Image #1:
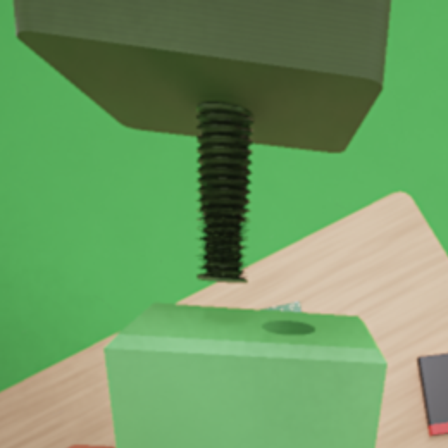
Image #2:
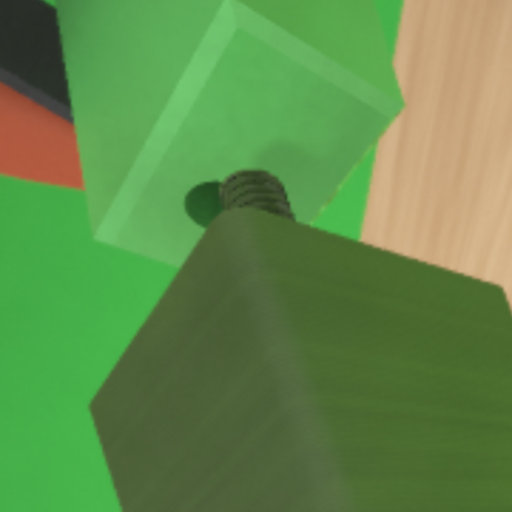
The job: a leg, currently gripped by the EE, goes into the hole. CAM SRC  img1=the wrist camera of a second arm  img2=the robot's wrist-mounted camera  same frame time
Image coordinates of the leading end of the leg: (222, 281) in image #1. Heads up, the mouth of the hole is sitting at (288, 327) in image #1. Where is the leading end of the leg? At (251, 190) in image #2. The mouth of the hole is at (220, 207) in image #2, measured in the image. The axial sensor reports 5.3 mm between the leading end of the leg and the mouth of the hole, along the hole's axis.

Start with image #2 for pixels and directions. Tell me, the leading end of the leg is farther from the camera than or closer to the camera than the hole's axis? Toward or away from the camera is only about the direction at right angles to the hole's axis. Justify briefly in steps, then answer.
Image #2: tip at (251, 190), hole at (220, 207)
Image #1: tip at (222, 281), hole at (288, 327)
Let g be the gap along the axis, d the offset away from image #2's camera, and s the offset to the right in image #2
s ≈ 3.1 mm
In image #2 it looks -1.4 mm out along the axis: 0.71 g + 0.7 d - 0.02 s = -1.4
In image #1 it looks -7.8 mm across the axis (right is positive): 0.82 d - 0.57 s = -7.8
Solving: g = 5.4 mm, d = -7.4 mm
Answer: closer

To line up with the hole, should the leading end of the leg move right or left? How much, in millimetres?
left, 3.1 mm

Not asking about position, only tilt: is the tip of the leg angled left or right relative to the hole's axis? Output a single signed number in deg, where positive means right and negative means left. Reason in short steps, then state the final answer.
Tip at (251, 190)
20 mm back along its center line: (317, 378)
If it were straight, that would be at (292, 371)
The difference has a component of 23.5 px right
At about 11.83 px/mm, that's 23.5 / 11.83 = 2.0 mm
Its back end leans asin(2.0 / 20) = 6° that way, so its tip points left
Answer: -6

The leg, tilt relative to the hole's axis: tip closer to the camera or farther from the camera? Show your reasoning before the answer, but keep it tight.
If it were straight, the leg would be seen about 45° from end-on
It's seen about 50° from end-on
Its back end leans 50 - 45 = 5° farther from the camera, so its tip points closer to the camera
Answer: closer
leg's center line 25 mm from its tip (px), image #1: (227, 16)
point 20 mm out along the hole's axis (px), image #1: (297, 142)
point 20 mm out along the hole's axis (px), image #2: (255, 372)
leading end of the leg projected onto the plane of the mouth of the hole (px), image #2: (241, 146)
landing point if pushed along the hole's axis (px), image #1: (223, 327)

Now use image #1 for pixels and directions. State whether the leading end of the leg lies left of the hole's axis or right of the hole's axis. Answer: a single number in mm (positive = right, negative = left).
-7.9

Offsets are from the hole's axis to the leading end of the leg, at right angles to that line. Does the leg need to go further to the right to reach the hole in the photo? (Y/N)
Y

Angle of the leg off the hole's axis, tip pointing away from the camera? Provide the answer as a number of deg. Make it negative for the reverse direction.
-7

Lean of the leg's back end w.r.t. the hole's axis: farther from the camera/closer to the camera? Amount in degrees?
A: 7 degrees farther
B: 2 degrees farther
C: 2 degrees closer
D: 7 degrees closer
A
